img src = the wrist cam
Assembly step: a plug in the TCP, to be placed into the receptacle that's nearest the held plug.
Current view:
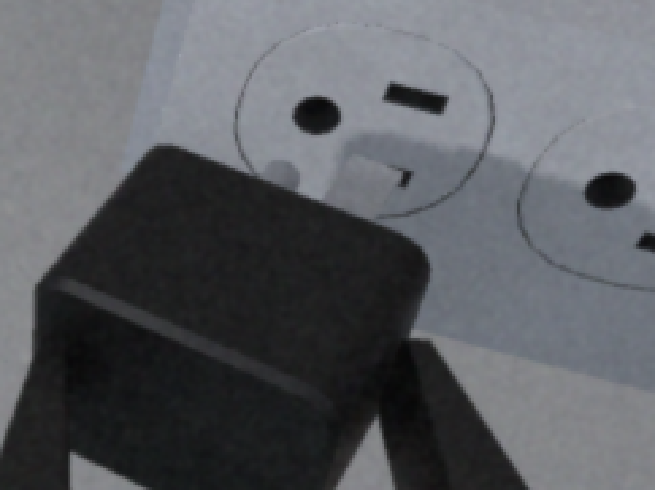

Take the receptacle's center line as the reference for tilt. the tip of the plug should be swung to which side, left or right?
left
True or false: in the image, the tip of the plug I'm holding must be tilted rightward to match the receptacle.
False
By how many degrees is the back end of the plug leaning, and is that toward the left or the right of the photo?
18.2°, toward the left.
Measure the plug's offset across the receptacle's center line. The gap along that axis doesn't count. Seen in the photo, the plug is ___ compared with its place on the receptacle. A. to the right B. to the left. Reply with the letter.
B
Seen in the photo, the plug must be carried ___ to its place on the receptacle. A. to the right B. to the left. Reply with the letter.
A
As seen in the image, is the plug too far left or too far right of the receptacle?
Too far left
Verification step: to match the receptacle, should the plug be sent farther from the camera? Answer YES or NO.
YES
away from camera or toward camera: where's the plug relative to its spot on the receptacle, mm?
toward camera, 1.4 mm
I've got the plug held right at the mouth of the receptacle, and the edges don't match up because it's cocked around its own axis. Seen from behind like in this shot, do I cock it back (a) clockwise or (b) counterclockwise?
a
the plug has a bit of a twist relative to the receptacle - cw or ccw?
ccw
